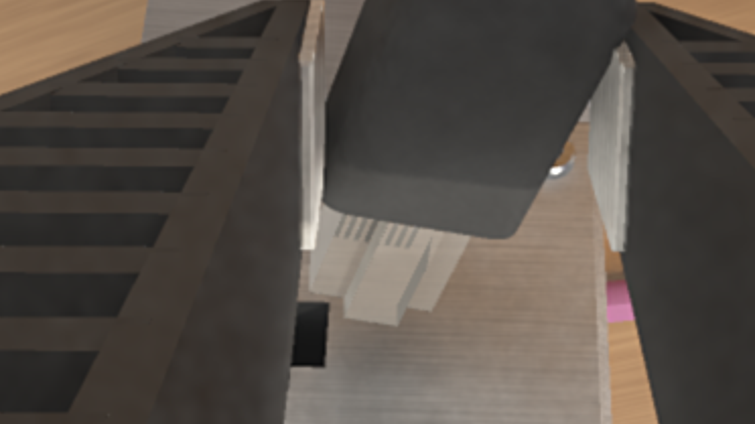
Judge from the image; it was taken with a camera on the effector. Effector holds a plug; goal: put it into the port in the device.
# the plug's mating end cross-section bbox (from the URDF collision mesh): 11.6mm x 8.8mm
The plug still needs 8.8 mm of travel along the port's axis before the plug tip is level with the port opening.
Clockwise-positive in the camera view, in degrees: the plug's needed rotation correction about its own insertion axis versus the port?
2°
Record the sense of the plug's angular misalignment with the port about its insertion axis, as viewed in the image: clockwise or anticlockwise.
anticlockwise
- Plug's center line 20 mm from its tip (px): (433, 139)
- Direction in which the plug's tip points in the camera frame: [-0.29, 0.67, 0.68]
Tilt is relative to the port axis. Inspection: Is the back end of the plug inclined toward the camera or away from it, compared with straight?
The back end is inclined 6° away from the camera.
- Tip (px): (370, 274)
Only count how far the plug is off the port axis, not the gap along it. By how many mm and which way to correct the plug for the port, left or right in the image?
10 mm left
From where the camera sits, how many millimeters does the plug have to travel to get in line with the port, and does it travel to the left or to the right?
10 mm, to the left
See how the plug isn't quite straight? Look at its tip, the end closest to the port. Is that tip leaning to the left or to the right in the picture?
Left
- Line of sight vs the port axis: 27°
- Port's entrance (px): (265, 332)
